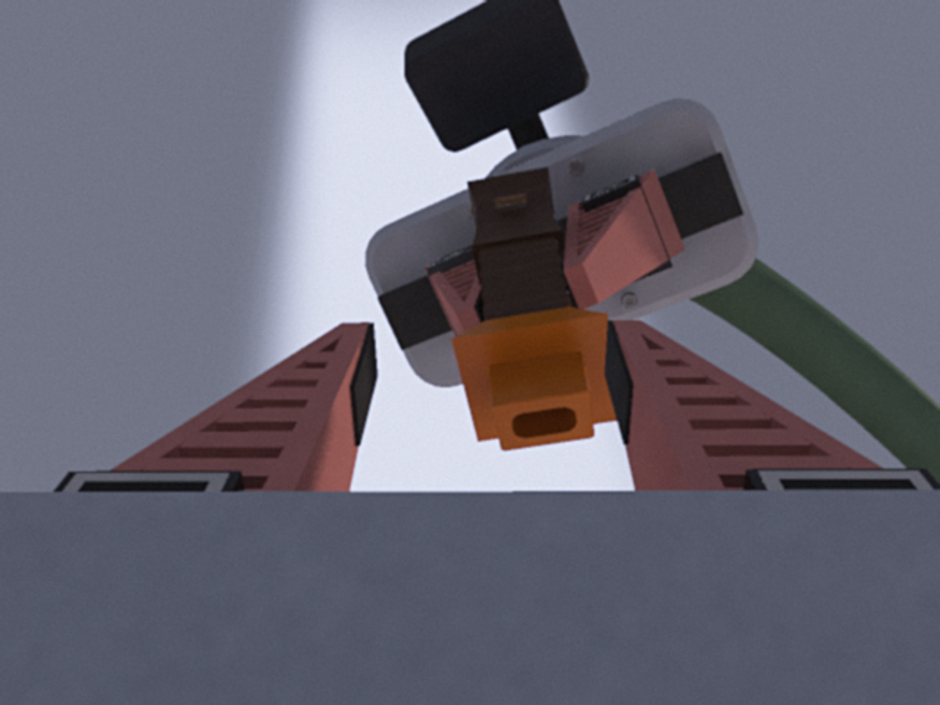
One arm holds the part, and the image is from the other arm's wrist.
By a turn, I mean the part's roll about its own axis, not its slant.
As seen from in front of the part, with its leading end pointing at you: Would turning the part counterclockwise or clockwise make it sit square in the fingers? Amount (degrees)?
Counterclockwise, 15 deg

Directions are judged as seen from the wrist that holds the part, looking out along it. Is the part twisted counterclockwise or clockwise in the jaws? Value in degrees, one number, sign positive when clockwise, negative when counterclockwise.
-15

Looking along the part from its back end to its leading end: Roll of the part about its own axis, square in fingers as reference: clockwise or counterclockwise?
Counterclockwise

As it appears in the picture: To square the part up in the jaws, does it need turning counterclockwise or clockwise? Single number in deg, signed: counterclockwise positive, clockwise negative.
15
